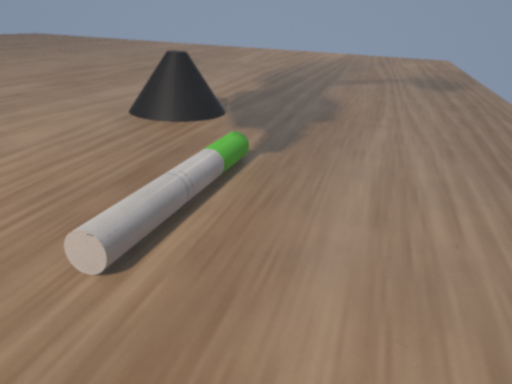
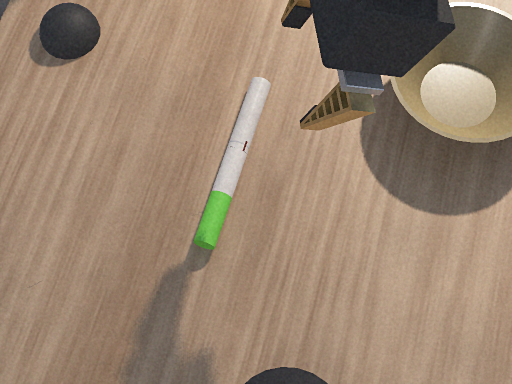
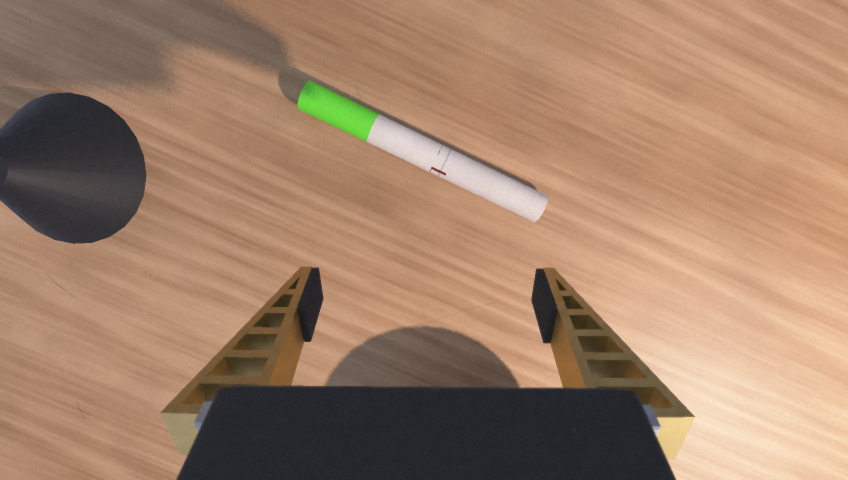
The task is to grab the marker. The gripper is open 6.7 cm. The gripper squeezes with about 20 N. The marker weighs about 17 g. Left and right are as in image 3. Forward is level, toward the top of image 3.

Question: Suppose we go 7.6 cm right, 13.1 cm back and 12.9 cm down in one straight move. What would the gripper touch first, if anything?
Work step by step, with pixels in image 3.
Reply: Path of the gripper's tip: [427, 283] to [548, 442]
Height above the table: 11.9 cm to -1.0 cm
After 11.8 cm, a finger hits the bowl at [445, 409].
Answer: The bowl
